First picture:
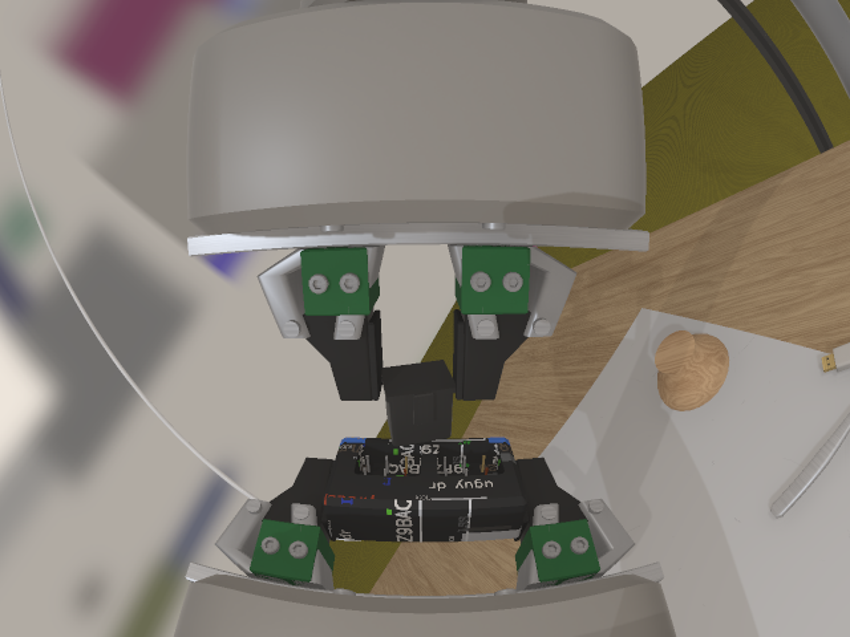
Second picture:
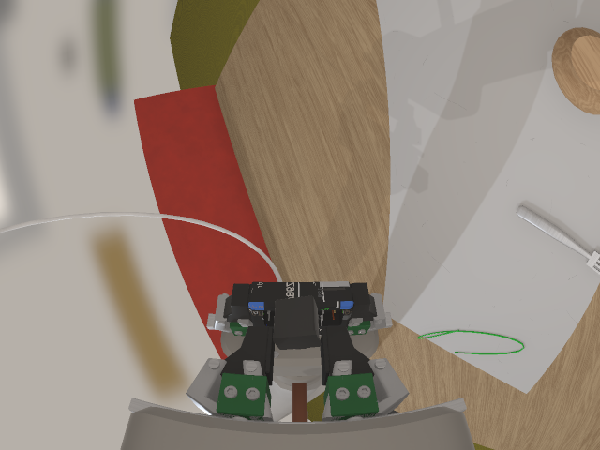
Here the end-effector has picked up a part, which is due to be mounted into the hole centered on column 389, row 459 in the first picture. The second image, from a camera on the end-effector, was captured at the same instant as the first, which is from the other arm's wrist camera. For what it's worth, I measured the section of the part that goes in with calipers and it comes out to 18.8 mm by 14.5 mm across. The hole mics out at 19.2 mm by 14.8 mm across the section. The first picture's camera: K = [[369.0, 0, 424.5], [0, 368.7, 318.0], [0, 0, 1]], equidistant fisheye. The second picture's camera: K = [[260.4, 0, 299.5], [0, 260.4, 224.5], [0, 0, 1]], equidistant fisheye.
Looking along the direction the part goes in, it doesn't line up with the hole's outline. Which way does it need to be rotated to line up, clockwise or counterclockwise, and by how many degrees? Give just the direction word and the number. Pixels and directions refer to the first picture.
clockwise 13.0
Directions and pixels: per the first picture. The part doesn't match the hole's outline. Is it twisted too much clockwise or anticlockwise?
anticlockwise
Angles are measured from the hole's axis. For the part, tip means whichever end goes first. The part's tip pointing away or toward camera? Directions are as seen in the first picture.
away
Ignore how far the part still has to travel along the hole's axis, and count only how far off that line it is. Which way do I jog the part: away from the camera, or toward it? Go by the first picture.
toward
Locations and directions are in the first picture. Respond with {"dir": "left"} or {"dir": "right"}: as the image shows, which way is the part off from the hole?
{"dir": "right"}
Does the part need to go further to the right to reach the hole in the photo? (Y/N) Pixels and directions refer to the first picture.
N
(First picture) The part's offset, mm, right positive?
9.5 mm
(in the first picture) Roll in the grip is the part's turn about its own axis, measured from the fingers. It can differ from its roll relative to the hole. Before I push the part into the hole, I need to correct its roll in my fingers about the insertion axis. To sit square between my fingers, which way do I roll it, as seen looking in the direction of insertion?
Clockwise
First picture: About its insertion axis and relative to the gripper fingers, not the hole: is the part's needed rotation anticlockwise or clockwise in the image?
clockwise
